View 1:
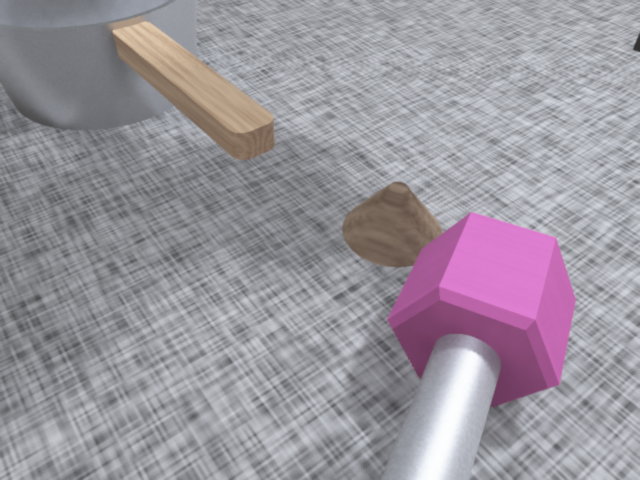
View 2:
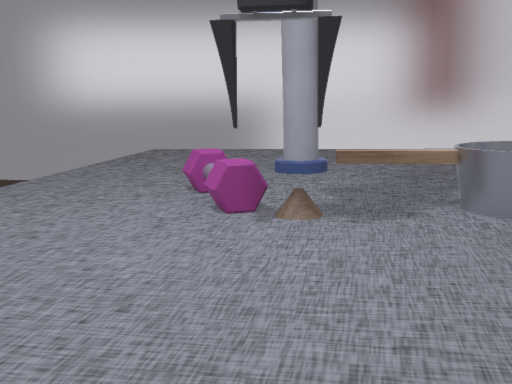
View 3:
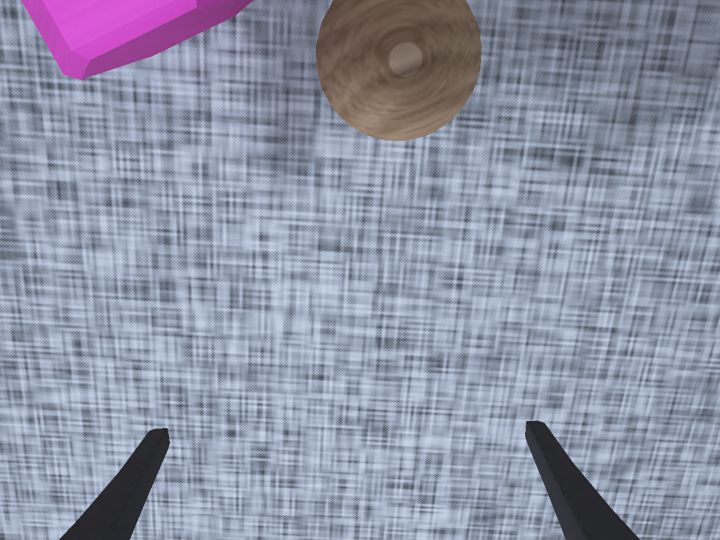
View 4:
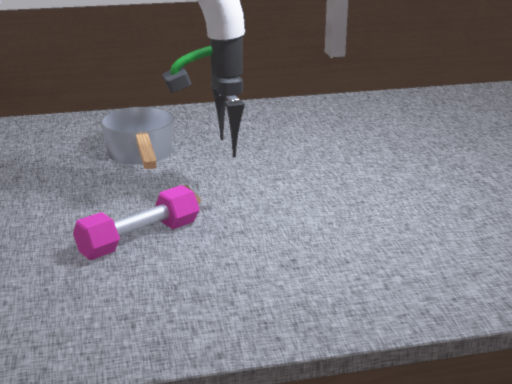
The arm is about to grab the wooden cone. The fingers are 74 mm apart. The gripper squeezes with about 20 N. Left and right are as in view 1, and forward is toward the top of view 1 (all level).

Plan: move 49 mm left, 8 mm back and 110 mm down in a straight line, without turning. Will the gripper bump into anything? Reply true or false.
true
